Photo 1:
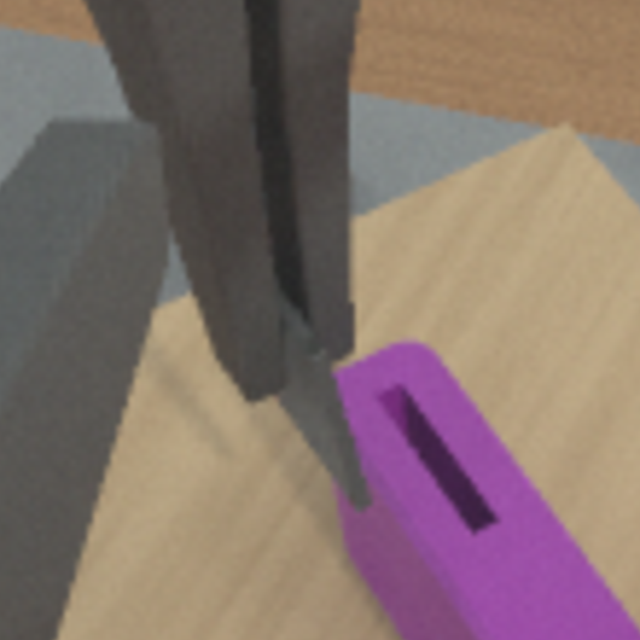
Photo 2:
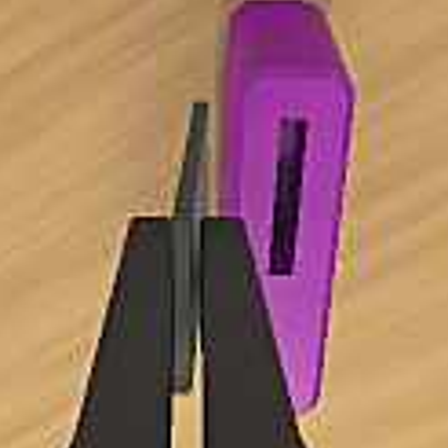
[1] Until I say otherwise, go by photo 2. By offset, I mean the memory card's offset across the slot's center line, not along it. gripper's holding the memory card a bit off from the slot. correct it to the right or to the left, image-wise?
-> to the right

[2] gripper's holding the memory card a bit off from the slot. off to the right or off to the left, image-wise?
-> to the left

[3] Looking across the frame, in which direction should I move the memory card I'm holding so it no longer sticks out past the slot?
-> To the right.

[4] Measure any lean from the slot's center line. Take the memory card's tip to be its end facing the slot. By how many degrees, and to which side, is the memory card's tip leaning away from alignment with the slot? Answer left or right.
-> 5 degrees, right

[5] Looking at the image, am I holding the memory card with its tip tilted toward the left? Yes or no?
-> No

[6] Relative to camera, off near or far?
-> Near
